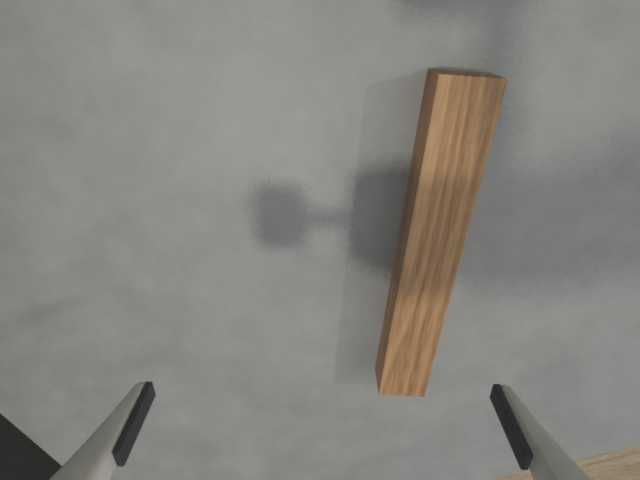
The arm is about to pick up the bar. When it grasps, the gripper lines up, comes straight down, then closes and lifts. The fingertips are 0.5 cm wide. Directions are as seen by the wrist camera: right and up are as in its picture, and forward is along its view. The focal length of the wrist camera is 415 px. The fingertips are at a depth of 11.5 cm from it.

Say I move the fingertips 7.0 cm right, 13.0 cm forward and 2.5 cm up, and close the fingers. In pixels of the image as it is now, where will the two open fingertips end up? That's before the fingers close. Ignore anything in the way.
(360, 266) and (518, 267)

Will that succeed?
Yes.

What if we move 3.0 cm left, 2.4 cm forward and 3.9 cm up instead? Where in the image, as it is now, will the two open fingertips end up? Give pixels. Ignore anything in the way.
(94, 247) and (372, 248)

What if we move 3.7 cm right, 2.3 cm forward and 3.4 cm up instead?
(293, 261) and (573, 262)

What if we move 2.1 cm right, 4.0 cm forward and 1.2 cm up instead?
(252, 317) and (501, 319)

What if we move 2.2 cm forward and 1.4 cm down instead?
(181, 406) and (462, 408)
